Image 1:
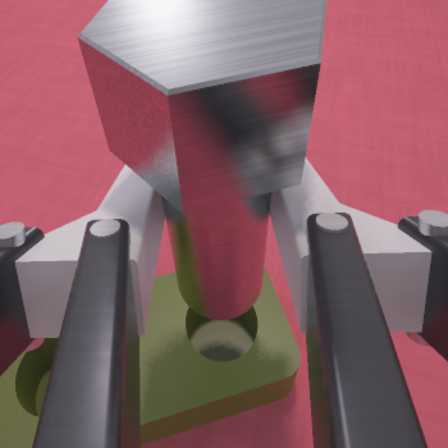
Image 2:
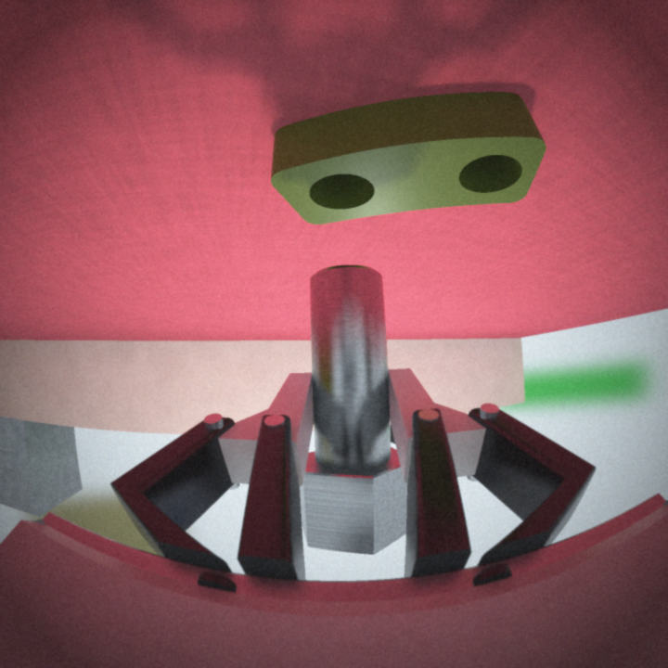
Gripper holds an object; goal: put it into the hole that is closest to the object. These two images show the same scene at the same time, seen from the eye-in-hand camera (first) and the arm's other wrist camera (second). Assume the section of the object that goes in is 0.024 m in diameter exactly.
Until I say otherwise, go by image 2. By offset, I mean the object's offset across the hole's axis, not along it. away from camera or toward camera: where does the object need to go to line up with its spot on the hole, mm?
away from camera, 1.3 mm
